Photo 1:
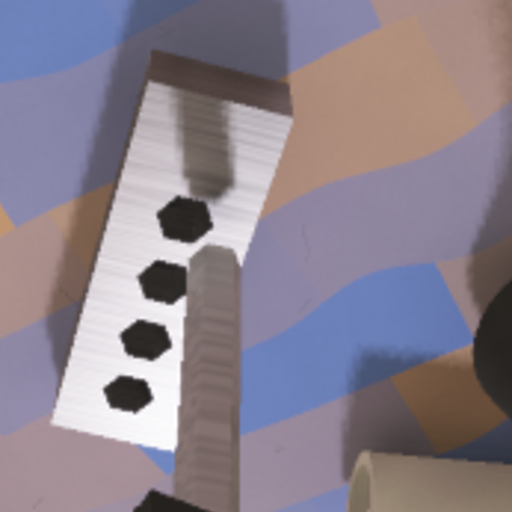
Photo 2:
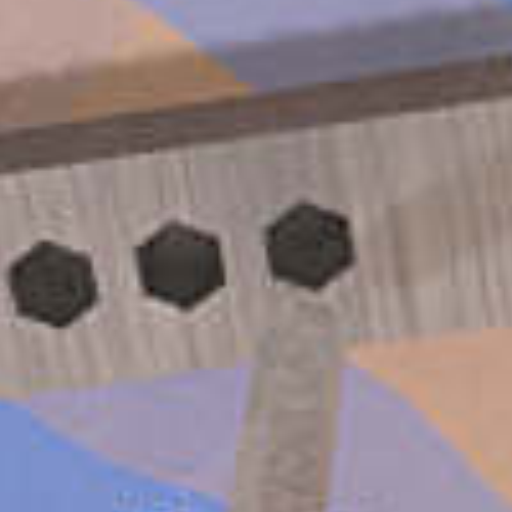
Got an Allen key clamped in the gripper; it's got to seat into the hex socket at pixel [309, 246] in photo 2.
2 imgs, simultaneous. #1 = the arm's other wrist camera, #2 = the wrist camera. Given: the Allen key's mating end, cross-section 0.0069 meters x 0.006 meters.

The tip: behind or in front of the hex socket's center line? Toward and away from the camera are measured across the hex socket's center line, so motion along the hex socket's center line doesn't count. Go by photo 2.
Behind

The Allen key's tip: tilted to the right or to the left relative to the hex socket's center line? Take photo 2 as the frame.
Right

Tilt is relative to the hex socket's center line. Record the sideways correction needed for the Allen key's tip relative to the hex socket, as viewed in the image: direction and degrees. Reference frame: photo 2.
Left, 3.8°
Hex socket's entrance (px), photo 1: [184, 220]
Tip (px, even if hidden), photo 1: [214, 262]
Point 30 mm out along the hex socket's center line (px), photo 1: [179, 367]
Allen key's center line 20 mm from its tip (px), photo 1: [210, 370]
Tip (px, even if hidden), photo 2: [304, 333]
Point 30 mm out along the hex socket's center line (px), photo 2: [310, 416]
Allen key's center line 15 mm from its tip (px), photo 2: [291, 419]
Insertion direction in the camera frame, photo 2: [-0.02, -0.54, 0.84]
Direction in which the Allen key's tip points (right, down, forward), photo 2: [0.05, -0.55, 0.83]
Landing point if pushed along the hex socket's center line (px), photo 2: [304, 299]
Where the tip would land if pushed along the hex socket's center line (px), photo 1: [214, 235]

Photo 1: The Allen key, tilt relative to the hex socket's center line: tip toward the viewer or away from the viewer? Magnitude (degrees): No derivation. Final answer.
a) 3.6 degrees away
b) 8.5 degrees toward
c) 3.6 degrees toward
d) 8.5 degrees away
c

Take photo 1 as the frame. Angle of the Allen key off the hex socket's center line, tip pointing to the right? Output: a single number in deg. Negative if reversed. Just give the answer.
1.2

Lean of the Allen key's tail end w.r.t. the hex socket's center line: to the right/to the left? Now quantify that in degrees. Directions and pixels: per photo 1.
Left, 1.2 degrees
